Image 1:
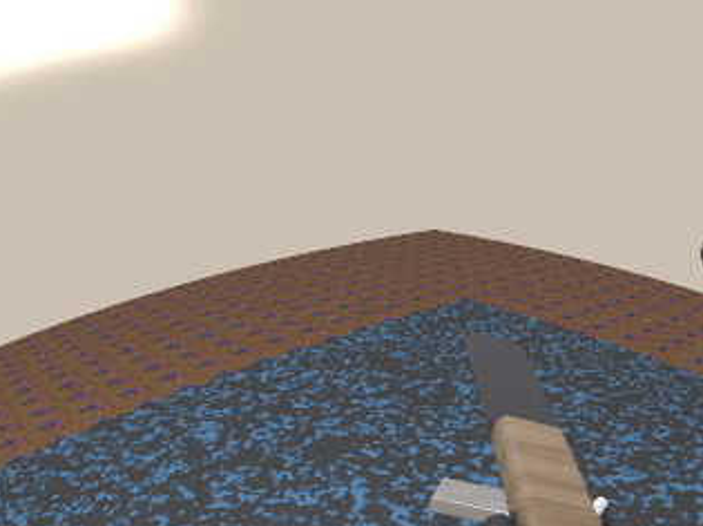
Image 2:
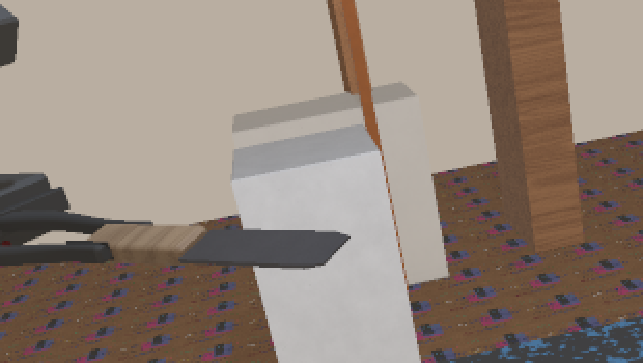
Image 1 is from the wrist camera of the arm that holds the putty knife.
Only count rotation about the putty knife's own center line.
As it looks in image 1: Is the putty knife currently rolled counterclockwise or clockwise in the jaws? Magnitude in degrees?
clockwise, 12°
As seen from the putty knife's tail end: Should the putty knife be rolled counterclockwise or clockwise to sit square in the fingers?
counterclockwise
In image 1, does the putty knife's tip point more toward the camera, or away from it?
away
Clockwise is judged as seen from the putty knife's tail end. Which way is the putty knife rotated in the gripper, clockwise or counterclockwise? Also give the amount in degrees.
clockwise, 12°
